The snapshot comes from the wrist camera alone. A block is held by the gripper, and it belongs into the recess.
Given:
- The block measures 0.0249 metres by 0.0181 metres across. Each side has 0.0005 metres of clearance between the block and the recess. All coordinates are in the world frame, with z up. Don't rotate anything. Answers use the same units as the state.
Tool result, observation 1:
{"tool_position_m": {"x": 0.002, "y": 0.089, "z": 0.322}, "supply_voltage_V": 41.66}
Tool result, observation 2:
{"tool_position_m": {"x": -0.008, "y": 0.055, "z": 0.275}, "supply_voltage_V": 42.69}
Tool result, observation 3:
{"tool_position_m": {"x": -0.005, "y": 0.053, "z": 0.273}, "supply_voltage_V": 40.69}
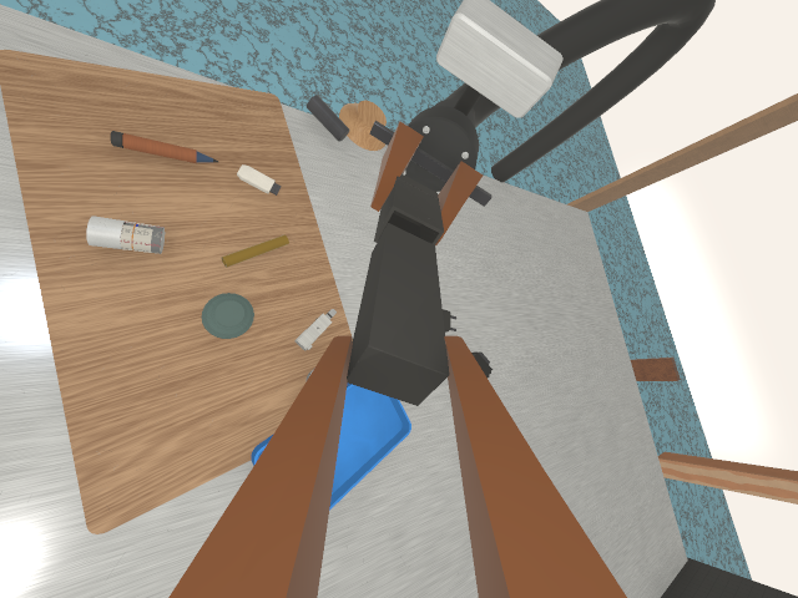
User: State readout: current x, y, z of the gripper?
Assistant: {"x": -0.005, "y": 0.053, "z": 0.273}
